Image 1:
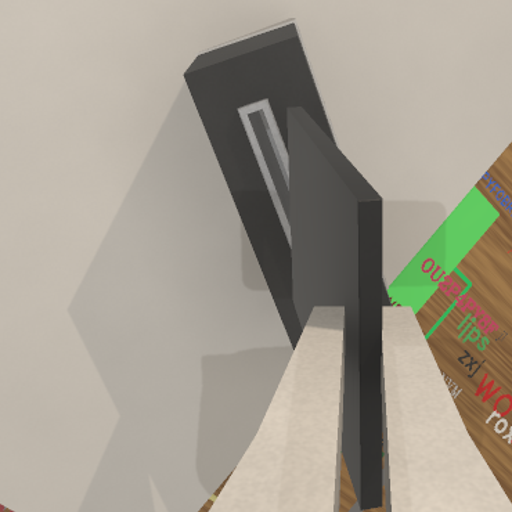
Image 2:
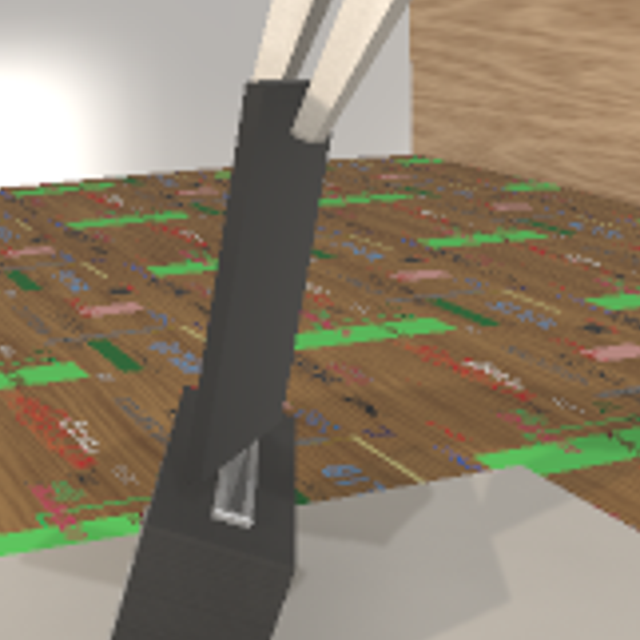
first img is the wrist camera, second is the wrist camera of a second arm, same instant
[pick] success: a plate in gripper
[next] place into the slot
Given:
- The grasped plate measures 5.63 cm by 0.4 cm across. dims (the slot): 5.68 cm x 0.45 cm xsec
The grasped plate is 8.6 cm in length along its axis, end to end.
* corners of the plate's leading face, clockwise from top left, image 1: [286, 107], [301, 106], [306, 299], [292, 300]
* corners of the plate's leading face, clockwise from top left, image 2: [182, 480], [266, 417], [281, 421], [199, 485]
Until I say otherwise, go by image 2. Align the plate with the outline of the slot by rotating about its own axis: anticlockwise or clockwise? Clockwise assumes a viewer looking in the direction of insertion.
anticlockwise
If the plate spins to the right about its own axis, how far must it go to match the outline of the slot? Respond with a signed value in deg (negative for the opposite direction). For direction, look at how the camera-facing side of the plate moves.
18
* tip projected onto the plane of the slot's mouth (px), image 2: [231, 463]
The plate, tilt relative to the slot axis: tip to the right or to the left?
right
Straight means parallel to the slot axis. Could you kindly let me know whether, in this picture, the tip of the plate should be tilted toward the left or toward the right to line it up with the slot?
The tip should be tilted toward the left.
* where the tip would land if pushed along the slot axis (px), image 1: [296, 202]
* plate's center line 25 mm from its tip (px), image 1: [311, 237]
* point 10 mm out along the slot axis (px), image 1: [290, 216]
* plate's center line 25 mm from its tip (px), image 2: [253, 347]
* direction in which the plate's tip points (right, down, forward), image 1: [-0.23, -0.22, 0.95]
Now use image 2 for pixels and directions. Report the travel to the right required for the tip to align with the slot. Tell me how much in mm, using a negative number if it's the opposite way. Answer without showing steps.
2.0
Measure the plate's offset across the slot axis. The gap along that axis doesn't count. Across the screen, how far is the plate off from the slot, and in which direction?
2.0 mm to the left
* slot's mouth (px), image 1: [289, 204]
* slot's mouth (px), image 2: [239, 466]
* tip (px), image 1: [297, 206]
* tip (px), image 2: [235, 449]
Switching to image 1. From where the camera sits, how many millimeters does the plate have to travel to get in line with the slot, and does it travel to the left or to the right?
2.0 mm, to the left
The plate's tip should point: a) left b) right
b
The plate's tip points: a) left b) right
a
